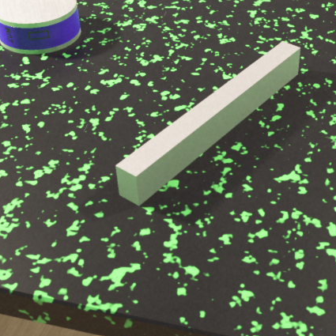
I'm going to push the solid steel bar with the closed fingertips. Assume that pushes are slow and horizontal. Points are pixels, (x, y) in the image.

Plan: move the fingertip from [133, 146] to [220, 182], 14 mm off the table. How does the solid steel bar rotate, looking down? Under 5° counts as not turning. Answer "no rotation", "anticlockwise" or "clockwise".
anticlockwise
